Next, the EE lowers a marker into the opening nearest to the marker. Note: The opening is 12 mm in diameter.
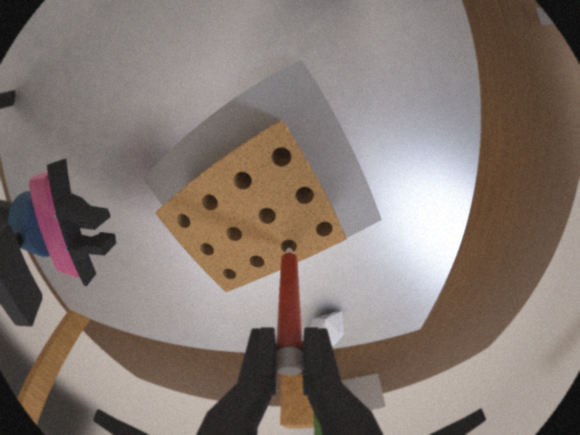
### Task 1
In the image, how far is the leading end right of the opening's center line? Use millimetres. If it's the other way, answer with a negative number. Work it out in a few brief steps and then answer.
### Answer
Leading end at (289, 246), opening at (288, 246)
Gap along the axis ≈ 0.2 mm
Pushed straight in, it lands at (289, 246)
Its miss has a component of 0.5 px right
Scale that way ≈ 1.38 px/mm
Offset = 0.5 / 1.38 = 0.4 mm
Answer: 0.4
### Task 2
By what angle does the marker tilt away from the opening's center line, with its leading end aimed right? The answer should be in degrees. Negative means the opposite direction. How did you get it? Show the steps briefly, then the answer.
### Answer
Leading end at (289, 246)
50 mm back along its center line: (289, 296)
If it were straight, that would be at (288, 299)
The difference has a component of 0.4 px right
At about 1.9 px/mm, that's 0.4 / 1.9 = 0.2 mm
Its rear end leans asin(0.2 / 50) = 0° that way
Answer: 0
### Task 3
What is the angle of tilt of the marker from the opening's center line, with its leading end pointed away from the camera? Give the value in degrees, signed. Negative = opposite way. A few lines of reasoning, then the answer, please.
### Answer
If it were straight, the marker would be seen about 35° from end-on
It's seen about 32° from end-on
Its rear end leans 35 - 32 = 3° closer to the camera, so its leading end points farther from the camera
Answer: 3
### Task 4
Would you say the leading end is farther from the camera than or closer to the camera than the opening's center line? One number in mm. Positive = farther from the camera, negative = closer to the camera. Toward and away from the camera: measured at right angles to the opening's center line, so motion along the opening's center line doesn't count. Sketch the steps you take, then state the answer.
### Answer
Leading end at (289, 246), opening at (288, 246)
Gap along the axis ≈ 0.2 mm
Pushed straight in, it lands at (289, 246)
Its miss has a component of 0.1 px farther from the camera
Scale that way ≈ 1.13 px/mm
Offset = 0.1 / 1.13 = 0.1 mm
Answer: 0.1
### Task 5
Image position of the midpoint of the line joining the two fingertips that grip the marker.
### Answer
(289, 343)
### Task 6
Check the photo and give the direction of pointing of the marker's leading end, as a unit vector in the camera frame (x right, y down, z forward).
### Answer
[0.00, -0.40, 0.92]
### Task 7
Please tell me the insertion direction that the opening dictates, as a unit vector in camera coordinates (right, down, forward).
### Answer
[0.00, -0.45, 0.89]
